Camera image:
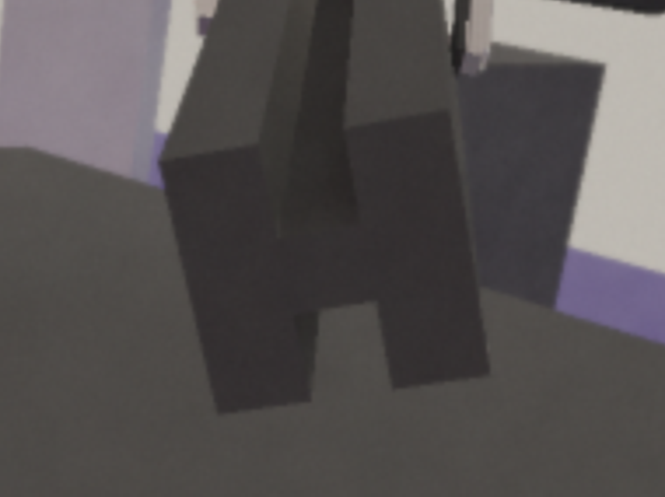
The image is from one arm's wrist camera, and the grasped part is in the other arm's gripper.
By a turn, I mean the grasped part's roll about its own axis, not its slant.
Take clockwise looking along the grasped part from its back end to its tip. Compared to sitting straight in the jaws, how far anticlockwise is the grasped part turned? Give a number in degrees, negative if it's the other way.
-19
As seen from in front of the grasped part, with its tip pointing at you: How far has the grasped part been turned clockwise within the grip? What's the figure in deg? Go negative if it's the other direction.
-19
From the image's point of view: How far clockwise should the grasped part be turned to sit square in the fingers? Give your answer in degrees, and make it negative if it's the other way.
19
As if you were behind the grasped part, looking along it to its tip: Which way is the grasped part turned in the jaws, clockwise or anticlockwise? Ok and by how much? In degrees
19° clockwise
